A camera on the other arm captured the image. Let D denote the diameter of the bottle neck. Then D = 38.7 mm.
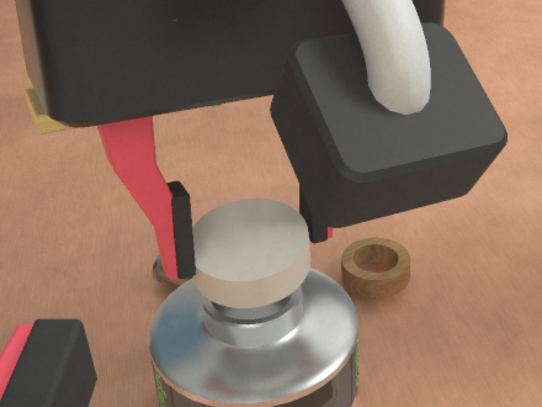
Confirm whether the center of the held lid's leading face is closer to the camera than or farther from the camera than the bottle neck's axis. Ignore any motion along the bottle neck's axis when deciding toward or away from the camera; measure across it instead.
Closer
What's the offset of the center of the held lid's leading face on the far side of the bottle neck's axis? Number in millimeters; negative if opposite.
-2.2
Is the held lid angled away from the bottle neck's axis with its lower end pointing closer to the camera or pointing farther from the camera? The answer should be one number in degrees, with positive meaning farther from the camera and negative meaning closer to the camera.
6
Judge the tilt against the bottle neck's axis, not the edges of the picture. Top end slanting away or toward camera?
toward
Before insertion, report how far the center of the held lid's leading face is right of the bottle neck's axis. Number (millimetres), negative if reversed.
0.9
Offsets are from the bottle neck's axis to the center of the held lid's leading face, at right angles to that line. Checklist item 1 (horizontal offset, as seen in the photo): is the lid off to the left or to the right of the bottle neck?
Right
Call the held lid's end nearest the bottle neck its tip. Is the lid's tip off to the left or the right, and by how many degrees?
The right, 3°
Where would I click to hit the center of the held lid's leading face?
(251, 264)
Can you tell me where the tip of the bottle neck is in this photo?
(251, 291)
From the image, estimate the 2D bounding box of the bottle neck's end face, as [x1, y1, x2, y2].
[203, 262, 299, 324]
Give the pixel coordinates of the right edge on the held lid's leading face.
(310, 256)
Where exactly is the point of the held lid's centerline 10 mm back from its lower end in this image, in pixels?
(248, 244)
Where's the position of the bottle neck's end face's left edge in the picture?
(202, 296)
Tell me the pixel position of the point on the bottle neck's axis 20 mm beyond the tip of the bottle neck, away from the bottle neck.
(248, 249)
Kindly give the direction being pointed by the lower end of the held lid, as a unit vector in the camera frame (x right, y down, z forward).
[0.03, 0.81, 0.59]
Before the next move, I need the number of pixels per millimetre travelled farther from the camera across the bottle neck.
1.7
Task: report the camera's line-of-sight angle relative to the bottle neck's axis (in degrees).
51 degrees
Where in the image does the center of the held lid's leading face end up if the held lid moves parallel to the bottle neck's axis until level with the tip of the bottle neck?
(254, 295)
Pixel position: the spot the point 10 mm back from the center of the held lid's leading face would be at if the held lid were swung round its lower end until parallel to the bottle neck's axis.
(250, 242)
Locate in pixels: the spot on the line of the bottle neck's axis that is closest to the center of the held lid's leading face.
(249, 261)
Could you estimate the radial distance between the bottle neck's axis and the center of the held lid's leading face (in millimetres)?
2.3 mm
